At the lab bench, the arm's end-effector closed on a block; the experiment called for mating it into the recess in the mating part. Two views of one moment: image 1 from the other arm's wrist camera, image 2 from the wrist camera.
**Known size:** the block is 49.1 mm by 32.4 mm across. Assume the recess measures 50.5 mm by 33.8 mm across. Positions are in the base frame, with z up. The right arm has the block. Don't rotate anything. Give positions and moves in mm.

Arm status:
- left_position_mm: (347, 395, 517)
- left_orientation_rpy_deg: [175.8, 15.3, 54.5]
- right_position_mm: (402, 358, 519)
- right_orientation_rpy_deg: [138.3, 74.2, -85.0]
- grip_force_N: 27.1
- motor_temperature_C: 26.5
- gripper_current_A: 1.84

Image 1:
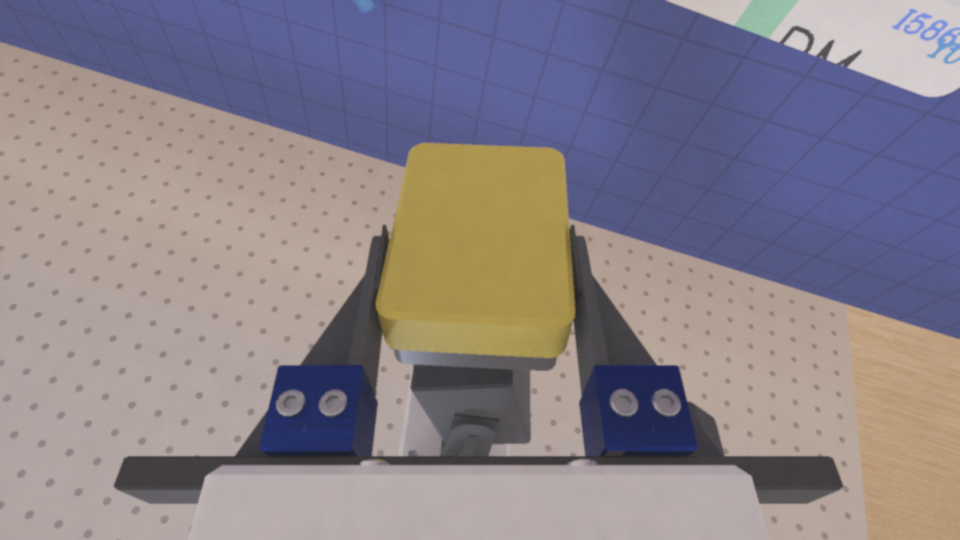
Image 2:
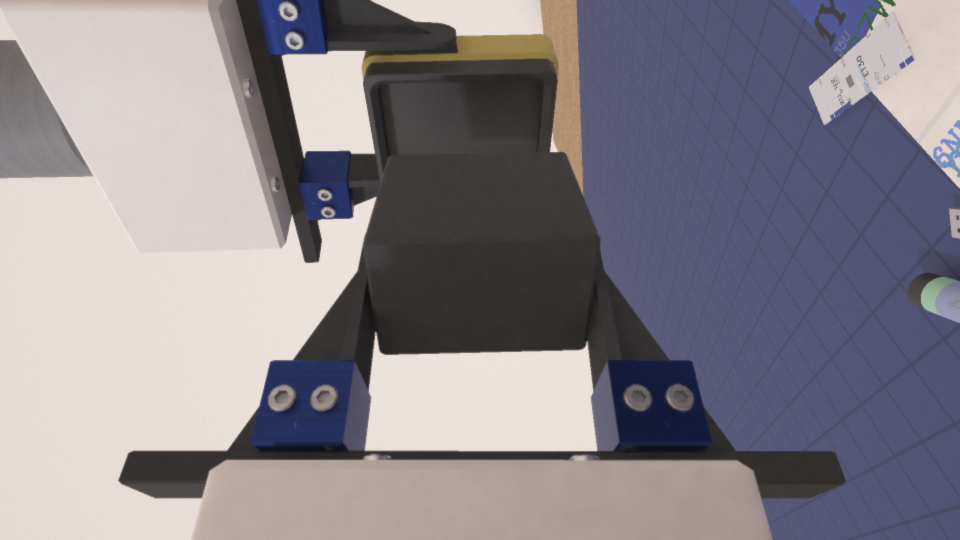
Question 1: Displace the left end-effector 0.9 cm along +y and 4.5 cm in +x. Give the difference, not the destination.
(45, 9, 0)
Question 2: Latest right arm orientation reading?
[138.3, 74.2, -85.0]
